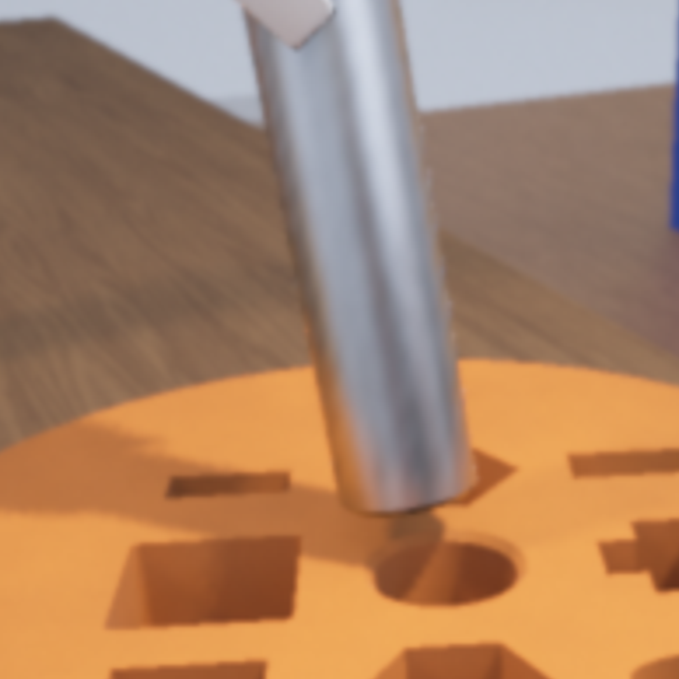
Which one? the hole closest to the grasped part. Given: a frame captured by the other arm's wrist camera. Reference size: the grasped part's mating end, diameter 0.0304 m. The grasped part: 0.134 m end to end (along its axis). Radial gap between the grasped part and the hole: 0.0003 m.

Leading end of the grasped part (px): (409, 498)
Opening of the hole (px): (445, 566)
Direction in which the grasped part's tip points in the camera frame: [0.15, 0.93, 0.34]
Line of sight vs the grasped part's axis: 75 degrees
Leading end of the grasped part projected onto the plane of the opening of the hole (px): (412, 539)
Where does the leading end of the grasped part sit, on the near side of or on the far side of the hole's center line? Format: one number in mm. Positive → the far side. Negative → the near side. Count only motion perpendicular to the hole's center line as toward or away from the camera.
13
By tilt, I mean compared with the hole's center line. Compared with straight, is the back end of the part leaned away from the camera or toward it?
Away from the camera
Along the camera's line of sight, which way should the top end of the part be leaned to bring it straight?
Toward the camera
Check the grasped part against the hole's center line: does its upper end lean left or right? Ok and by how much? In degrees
7 degrees left
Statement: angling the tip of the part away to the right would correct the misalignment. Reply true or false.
false
